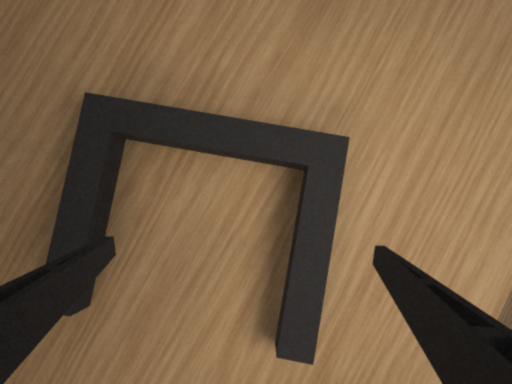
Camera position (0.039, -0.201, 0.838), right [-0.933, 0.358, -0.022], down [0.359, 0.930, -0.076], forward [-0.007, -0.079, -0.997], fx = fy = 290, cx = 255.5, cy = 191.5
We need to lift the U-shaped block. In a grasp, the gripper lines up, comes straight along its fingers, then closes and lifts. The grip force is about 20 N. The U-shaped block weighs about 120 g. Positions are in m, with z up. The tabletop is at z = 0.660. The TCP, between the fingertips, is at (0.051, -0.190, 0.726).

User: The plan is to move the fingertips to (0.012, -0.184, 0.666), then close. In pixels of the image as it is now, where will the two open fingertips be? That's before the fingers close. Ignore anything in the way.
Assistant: (231, 220) and (399, 226)

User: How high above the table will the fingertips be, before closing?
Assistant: 0.006 m

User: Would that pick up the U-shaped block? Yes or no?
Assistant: Yes

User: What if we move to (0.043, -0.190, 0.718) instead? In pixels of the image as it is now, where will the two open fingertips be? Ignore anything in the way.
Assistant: (143, 236) and (384, 244)
